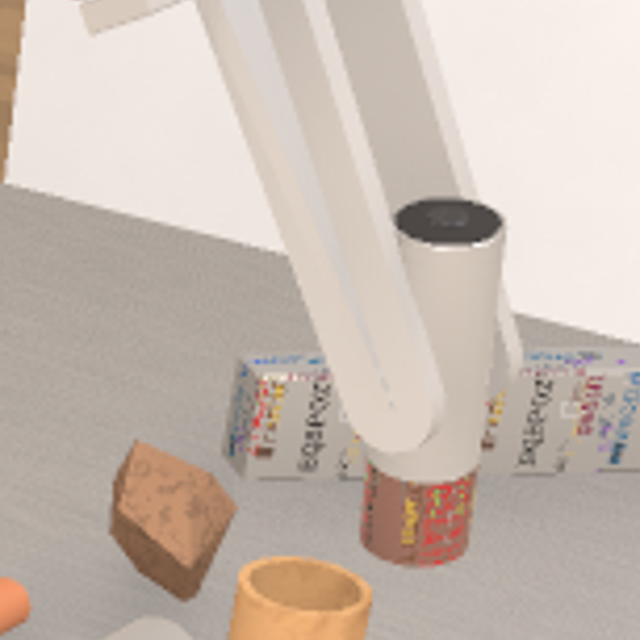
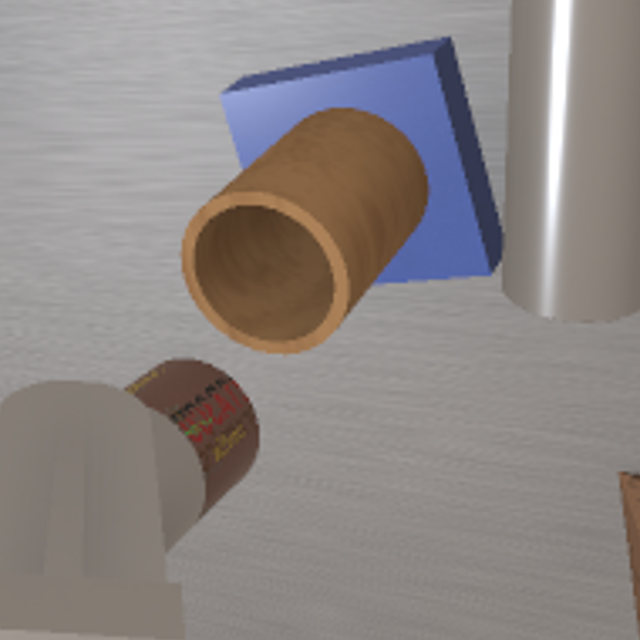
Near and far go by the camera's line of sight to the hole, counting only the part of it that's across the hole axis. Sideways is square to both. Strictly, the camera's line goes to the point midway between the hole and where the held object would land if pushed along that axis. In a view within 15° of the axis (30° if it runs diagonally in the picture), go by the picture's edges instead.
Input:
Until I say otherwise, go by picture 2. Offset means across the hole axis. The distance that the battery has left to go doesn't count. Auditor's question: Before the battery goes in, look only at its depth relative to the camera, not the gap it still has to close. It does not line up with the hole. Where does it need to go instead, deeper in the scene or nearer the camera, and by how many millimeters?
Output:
Nearer the camera, 25.1 mm

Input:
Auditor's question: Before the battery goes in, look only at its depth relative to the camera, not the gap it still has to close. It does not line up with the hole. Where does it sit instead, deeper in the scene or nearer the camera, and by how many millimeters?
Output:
Deeper in the scene, 25.1 mm

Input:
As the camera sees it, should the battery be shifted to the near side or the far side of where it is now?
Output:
the near side

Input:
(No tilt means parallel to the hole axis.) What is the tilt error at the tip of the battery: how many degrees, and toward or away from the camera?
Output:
8° away from the camera

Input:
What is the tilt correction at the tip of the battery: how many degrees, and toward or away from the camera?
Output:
8° toward the camera
